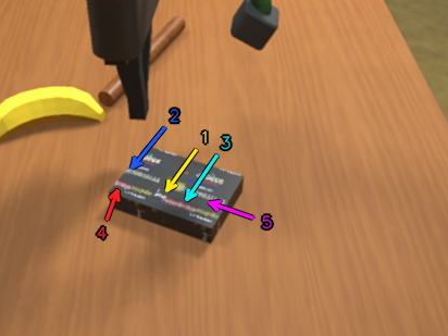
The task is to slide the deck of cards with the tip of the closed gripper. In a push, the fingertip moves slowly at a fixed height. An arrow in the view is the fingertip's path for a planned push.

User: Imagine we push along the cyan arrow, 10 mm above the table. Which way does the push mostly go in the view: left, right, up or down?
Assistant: down

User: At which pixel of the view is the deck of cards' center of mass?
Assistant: [176, 191]

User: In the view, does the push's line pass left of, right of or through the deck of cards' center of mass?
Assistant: Right of it

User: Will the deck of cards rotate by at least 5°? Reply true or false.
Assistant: true
